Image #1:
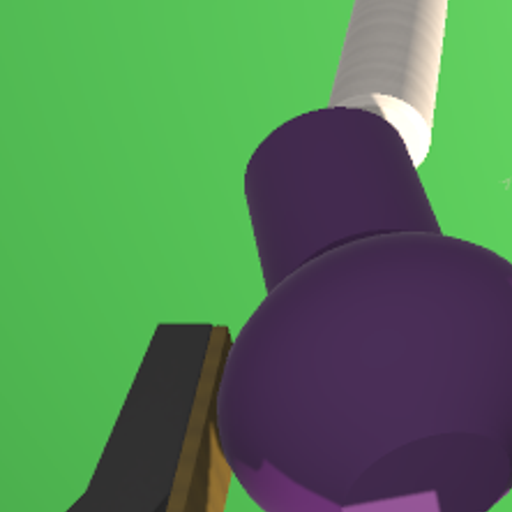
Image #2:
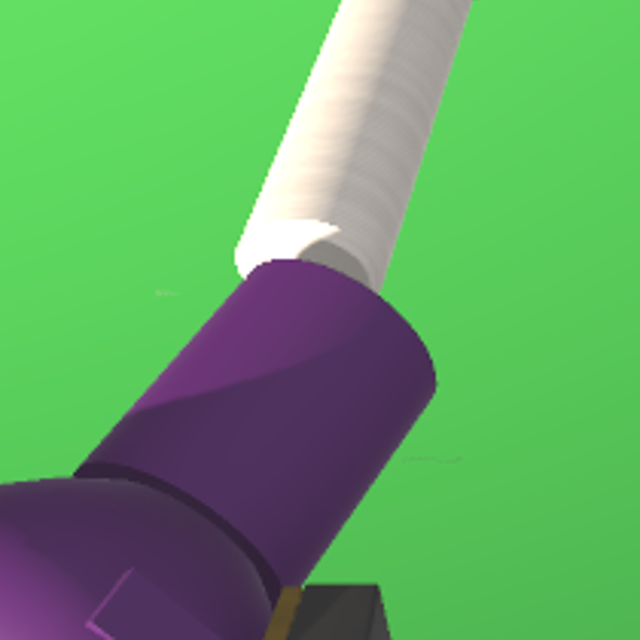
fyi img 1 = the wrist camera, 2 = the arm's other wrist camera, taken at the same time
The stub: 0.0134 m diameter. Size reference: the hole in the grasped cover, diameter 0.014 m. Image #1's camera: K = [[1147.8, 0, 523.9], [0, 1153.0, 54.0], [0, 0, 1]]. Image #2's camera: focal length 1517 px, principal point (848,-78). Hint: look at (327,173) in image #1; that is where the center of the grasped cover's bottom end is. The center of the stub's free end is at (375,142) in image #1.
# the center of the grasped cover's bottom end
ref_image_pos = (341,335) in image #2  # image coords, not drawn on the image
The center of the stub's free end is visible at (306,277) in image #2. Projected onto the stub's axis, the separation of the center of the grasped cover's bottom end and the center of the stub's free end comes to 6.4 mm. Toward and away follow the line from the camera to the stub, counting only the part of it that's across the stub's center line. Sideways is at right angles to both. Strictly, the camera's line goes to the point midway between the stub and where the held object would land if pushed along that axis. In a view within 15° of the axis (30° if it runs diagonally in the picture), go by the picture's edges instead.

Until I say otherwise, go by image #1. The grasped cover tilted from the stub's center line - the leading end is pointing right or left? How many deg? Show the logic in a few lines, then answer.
Leading end at (327,173)
30 mm back along its center line: (387,362)
If it were straight, that would be at (280,373)
The difference has a component of 102.4 px right
At about 10.26 px/mm, that's 102.4 / 10.26 = 10.0 mm
Its tail end leans asin(10.0 / 30) = 19° that way, so its leading end points left
Answer: 19 degrees left
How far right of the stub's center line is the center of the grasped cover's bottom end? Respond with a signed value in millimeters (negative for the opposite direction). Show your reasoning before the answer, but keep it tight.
Leading end at (327,173), stub at (375,142)
Gap along the axis ≈ 6.4 mm
Pushed straight on, it lands at (335,139)
Its miss has a component of 39.4 px left
Scale that way ≈ 8.16 px/mm
Offset = 39.4 / 8.16 = 4.8 mm
Answer: -4.8
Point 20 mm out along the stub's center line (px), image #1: (353,257)
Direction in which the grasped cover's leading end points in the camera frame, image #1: [-0.33, -0.54, 0.78]
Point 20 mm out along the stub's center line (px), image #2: (236,469)
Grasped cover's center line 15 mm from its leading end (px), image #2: (232,475)
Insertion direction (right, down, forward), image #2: [0.00, -0.60, 0.80]
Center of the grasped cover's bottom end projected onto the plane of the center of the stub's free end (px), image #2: (360,279)
